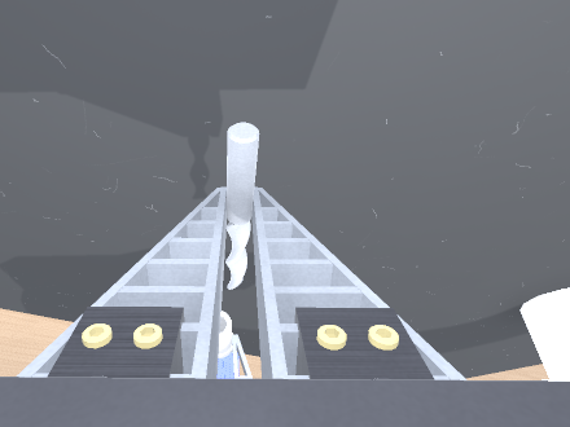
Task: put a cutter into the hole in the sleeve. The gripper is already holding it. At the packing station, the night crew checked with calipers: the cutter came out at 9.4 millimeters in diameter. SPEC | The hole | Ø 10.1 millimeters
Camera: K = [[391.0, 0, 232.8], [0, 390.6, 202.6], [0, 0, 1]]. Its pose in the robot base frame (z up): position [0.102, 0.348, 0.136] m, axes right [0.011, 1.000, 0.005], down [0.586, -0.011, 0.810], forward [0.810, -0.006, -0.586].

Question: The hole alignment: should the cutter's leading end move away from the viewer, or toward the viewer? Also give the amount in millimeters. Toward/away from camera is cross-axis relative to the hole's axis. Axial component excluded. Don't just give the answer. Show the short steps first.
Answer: Leading end at [235, 282], hole at [217, 323]
Gap along the axis ≈ 35.6 mm
Pushed straight in, it lands at [235, 316]
Its miss has a component of 5.8 px away from the viewer
Scale that way ≈ 1.79 px/mm
Offset = 5.8 / 1.79 = 3.2 mm
Answer: 3.2 mm toward

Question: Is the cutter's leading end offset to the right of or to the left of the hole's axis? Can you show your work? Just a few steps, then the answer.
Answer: Leading end at [235, 282], hole at [217, 323]
Gap along the axis ≈ 35.6 mm
Pushed straight in, it lands at [235, 316]
Its miss has a component of 19.1 px to the right
Scale that way ≈ 1.89 px/mm
Offset = 19.1 / 1.89 = 10.1 mm
Answer: Right

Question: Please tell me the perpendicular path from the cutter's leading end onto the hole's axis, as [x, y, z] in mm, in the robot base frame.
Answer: [-0.3, -9.9, 3.8]

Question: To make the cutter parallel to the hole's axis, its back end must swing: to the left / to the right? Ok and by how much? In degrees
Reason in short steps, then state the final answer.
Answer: Leading end at [235, 282]
50 mm back along its center line: [239, 214]
If it were straight, that would be at [234, 214]
The difference has a component of 4.8 px to the right
At about 2.72 px/mm, that's 4.8 / 2.72 = 1.8 mm
Its back end leans asin(1.8 / 50) = 2° that way, so its leading end points to the left
Answer: 2 degrees left

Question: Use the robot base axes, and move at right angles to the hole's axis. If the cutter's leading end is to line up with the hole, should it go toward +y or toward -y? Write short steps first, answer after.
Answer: Move to the right ≈ -10.1 mm, along [0.01, 1.00, -0.06]
Move away from the viewer ≈ -3.2 mm, along [0.09, -0.06, -0.99]
y: -10.1 × 1.0 + -3.2 × -0.06 = -9.9 mm
Answer: -y

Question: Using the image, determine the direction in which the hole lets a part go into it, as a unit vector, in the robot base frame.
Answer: [1.00, 0.00, 0.09]

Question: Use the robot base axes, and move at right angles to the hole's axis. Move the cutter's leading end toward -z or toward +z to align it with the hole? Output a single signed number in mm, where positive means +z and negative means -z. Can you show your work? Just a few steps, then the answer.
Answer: Move to the right ≈ -10.1 mm, along [0.01, 1.00, -0.06]
Move away from the viewer ≈ -3.2 mm, along [0.09, -0.06, -0.99]
z: -10.1 × -0.06 + -3.2 × -0.99 = 3.8 mm
Answer: 3.8
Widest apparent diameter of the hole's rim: 19 px
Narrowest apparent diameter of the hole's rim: 18 px
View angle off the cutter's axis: 30 degrees
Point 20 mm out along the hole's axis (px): [215, 305]
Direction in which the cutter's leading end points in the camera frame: [-0.02, 0.66, 0.75]
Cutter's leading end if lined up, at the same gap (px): [213, 290]
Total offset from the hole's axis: 10.6 mm
